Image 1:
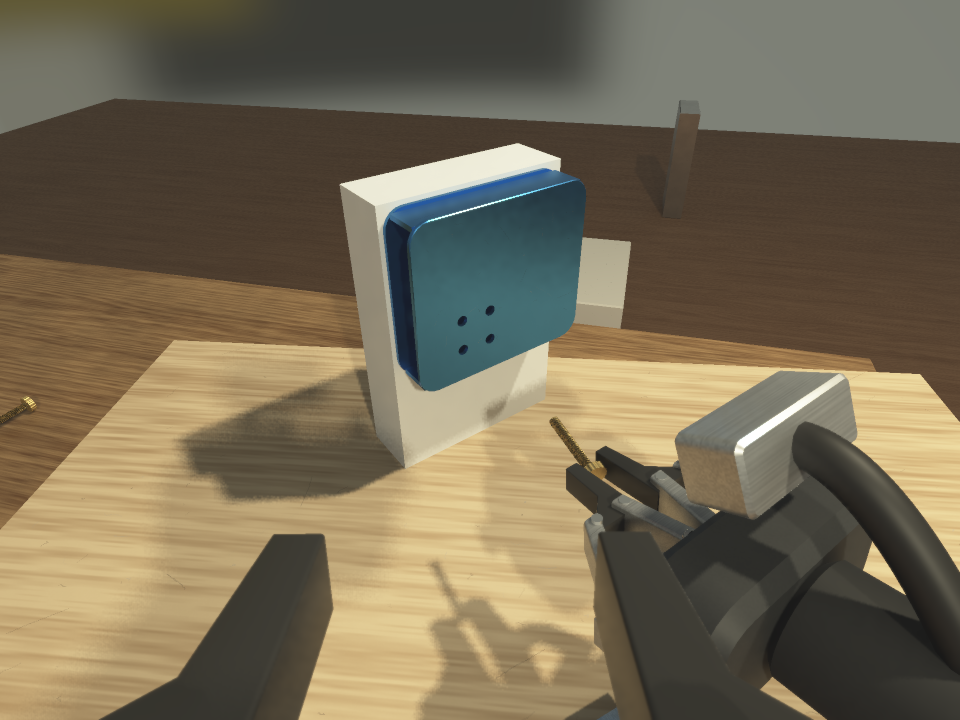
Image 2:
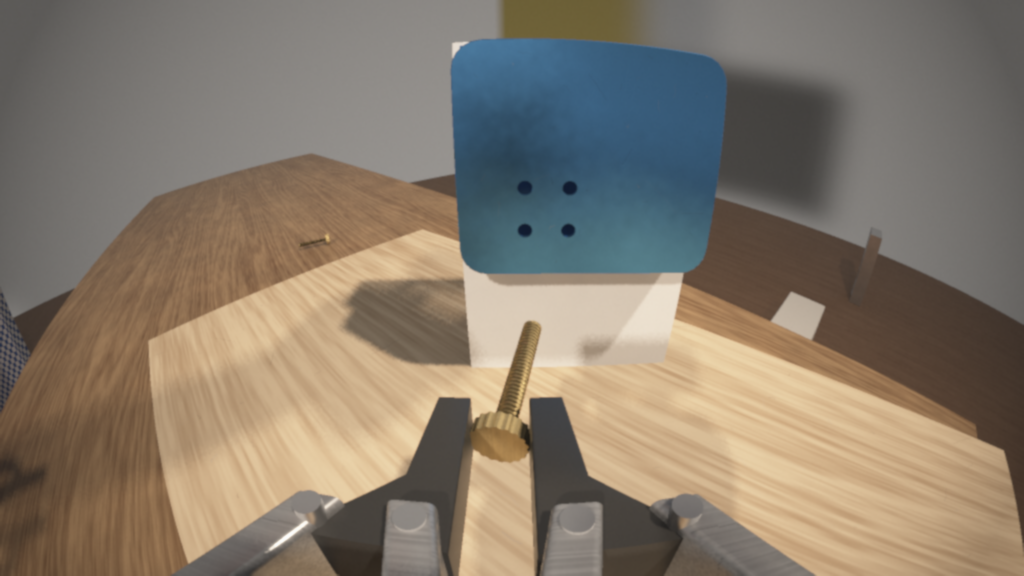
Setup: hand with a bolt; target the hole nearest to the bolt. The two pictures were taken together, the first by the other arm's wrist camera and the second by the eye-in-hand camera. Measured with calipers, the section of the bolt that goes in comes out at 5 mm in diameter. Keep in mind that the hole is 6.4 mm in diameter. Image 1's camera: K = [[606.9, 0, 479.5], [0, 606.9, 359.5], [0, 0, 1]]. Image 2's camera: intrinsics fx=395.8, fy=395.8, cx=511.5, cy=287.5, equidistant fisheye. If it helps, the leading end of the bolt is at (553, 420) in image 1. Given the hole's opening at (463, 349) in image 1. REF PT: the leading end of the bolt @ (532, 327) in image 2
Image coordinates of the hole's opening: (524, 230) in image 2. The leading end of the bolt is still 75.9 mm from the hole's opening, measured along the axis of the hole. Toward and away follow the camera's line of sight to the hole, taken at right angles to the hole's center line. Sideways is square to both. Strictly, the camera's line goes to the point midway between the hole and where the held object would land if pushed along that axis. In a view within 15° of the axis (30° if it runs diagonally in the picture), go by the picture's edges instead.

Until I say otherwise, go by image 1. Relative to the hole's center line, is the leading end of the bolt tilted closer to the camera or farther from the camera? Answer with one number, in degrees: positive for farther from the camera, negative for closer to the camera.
4
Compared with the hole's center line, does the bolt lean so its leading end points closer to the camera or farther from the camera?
Farther
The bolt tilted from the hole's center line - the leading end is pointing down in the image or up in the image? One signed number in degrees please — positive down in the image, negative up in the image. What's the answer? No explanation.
-12
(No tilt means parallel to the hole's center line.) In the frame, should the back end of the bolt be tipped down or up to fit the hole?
up
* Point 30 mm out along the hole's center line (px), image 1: (495, 375)
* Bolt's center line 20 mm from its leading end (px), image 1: (574, 448)
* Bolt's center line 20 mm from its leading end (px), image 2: (516, 382)
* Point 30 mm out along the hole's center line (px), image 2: (527, 258)
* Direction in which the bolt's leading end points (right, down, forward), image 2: [0.21, -0.53, 0.82]
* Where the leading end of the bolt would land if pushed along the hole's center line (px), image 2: (524, 229)
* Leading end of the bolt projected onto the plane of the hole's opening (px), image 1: (463, 348)
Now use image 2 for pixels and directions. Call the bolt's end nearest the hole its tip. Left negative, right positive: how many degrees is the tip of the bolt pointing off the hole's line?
13°
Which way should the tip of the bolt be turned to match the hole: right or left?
Left
